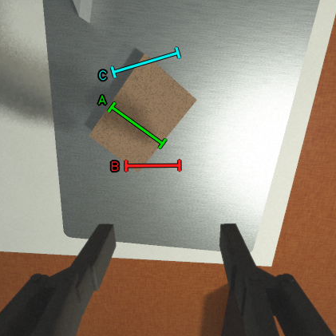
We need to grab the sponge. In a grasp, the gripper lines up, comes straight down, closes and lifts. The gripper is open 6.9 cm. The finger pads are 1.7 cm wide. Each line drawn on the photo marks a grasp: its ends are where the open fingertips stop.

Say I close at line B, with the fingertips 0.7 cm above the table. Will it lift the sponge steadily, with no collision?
No.
